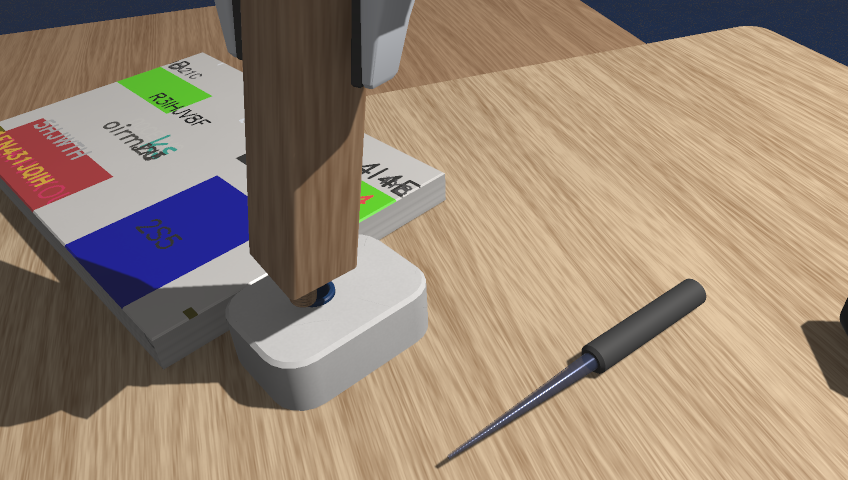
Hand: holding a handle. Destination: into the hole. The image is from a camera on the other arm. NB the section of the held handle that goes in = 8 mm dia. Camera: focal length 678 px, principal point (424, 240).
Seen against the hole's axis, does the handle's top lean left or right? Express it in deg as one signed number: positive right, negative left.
+8
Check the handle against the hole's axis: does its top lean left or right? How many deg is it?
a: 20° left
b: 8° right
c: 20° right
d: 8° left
b
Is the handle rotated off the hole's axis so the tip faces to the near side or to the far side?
far side
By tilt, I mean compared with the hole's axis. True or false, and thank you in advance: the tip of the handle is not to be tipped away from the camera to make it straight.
True
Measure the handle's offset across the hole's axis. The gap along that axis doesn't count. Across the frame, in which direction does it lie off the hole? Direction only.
left
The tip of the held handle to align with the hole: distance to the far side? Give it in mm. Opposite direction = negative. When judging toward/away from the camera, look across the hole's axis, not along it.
+3.5
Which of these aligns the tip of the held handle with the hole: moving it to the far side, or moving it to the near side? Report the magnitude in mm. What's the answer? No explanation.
far side, 3.5 mm
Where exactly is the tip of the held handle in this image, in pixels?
(303, 297)
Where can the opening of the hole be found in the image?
(314, 289)
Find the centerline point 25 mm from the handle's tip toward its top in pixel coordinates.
(303, 236)
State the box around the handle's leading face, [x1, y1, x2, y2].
[289, 287, 316, 308]
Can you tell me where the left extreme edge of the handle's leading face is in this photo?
(289, 299)
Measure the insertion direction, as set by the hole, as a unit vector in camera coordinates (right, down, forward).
[0.04, 0.79, 0.61]
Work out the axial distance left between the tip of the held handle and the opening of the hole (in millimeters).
0.9 mm
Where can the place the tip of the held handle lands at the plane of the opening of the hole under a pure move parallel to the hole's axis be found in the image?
(303, 299)
